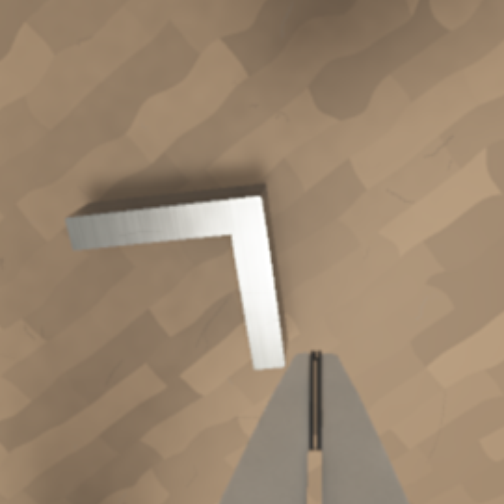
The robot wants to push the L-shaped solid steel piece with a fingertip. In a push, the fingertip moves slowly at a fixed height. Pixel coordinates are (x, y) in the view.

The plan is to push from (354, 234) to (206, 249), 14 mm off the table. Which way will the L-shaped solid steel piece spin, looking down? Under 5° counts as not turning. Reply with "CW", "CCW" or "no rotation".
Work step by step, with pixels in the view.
In the view, it goes mostly left.
The center of mass is at (213, 249).
The push's line passes through the center of mass.
Pushing left, through the center of mass, slides it with almost no turn.
Answer: no rotation
